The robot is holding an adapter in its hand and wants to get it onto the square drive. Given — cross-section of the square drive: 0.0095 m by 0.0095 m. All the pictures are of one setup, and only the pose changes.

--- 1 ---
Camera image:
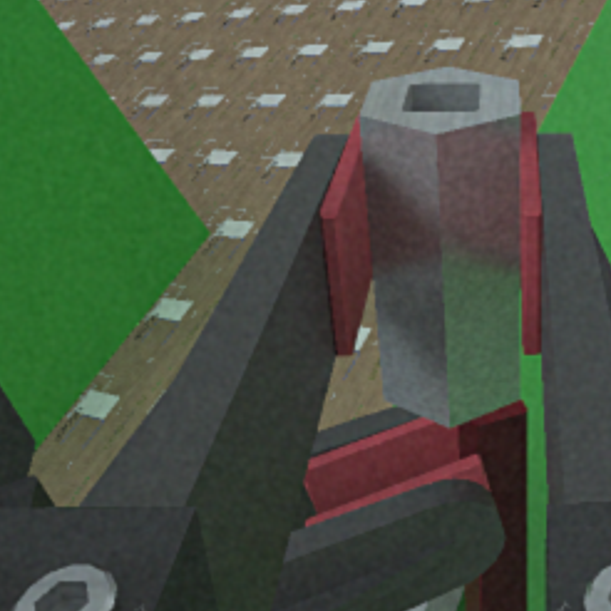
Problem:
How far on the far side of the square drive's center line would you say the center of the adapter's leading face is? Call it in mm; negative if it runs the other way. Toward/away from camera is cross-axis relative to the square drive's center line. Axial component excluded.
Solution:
-5.6

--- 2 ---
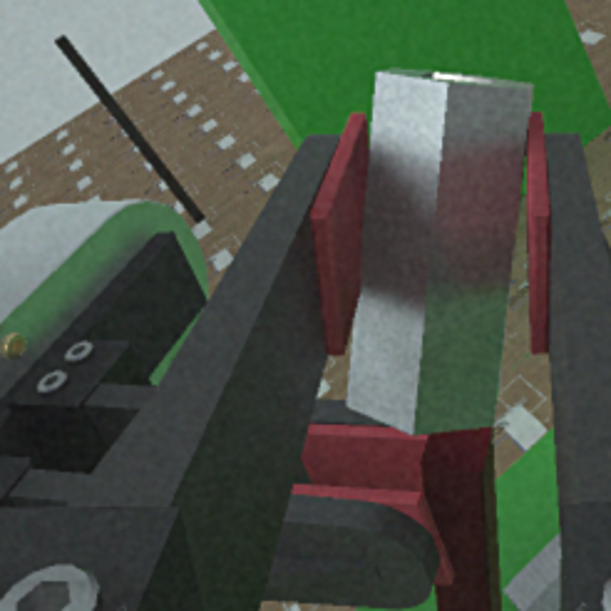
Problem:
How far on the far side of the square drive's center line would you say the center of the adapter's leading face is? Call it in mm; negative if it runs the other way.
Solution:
-0.7

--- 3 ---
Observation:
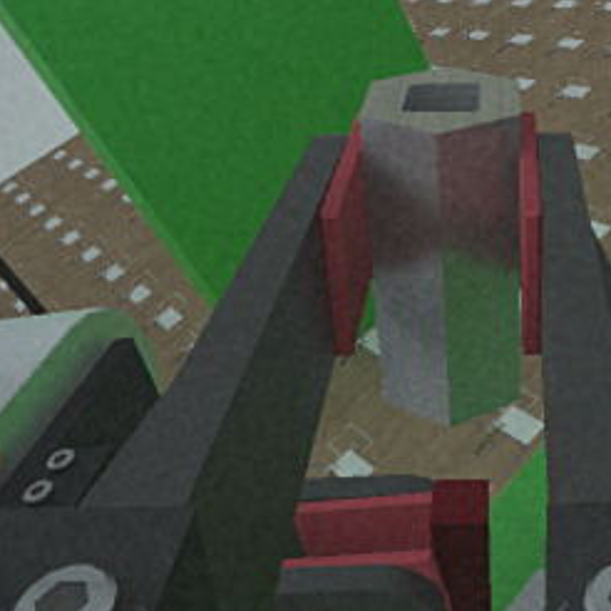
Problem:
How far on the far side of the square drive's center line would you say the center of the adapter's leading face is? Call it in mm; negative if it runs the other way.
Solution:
0.0

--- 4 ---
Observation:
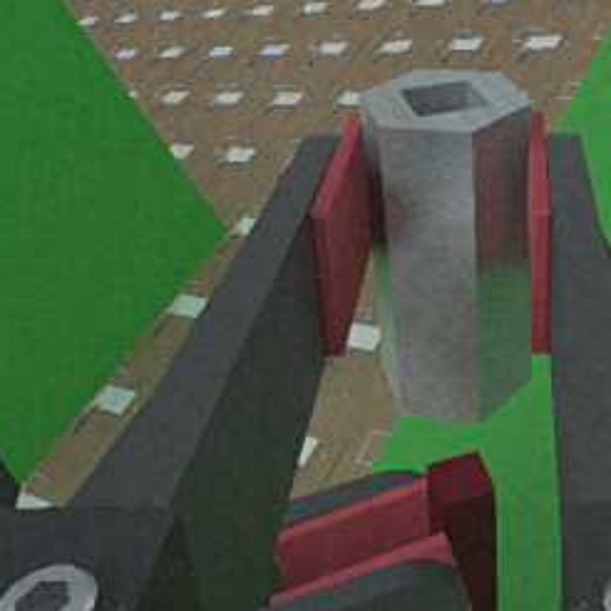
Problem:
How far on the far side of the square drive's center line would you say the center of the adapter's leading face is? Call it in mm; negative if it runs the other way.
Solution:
0.1

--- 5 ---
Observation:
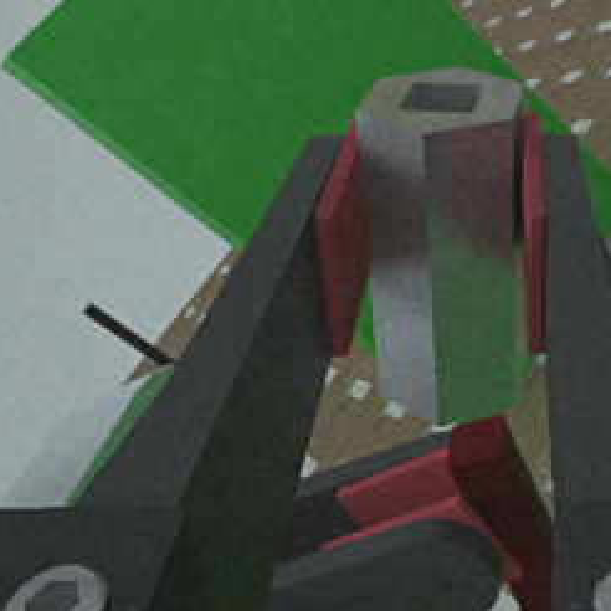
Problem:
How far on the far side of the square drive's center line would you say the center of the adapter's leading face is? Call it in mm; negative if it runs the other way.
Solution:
-2.7

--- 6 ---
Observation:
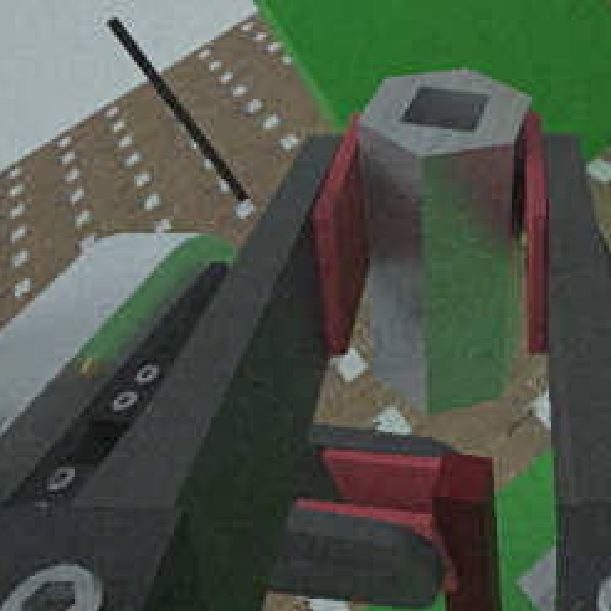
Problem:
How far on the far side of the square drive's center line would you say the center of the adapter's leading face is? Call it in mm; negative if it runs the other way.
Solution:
-2.1

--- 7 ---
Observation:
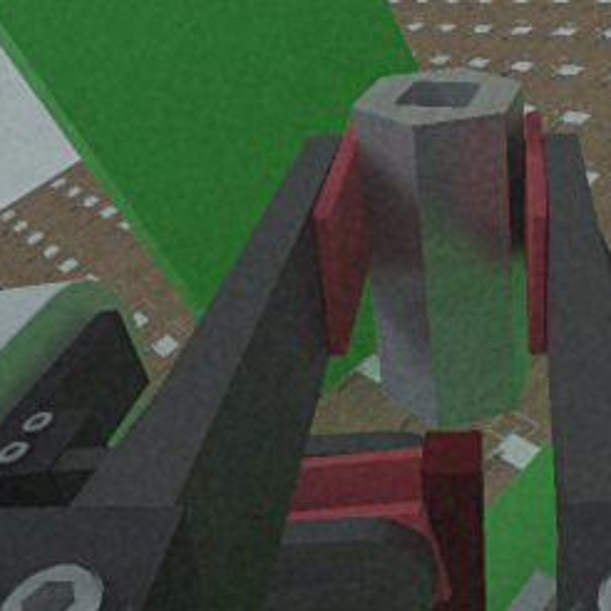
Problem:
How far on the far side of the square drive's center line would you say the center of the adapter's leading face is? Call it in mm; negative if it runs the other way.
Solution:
-0.4

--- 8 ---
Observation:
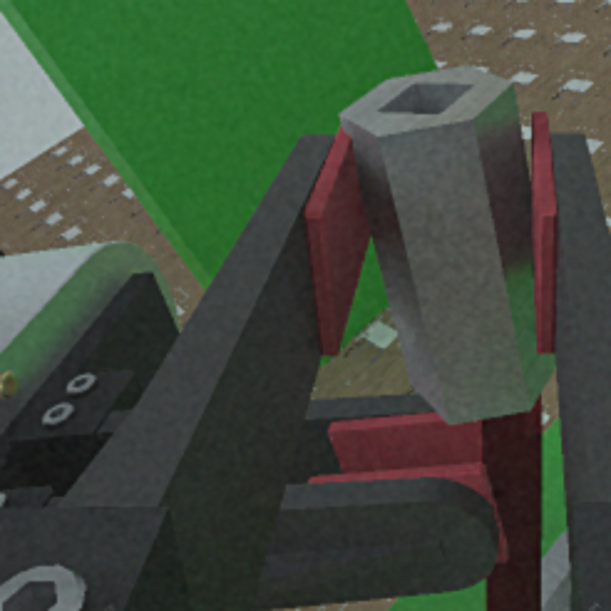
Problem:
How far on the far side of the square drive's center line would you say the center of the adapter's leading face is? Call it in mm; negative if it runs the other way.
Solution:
0.9
